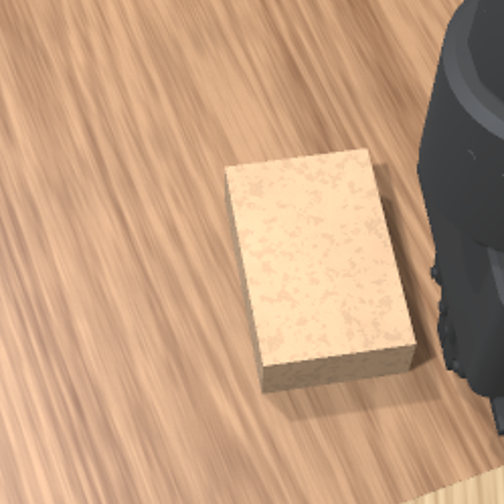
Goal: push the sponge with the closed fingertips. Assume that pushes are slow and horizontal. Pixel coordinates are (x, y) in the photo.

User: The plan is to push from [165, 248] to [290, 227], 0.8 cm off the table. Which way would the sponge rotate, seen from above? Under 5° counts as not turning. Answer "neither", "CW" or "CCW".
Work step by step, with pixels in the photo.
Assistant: In the photo, it goes mostly right.
The center of mass is at [315, 268]. Projected to the push's height, it's at [314, 274].
The push's line passes above the center of mass.
Pushing right, above the center of mass, turns it clockwise.
Answer: CW
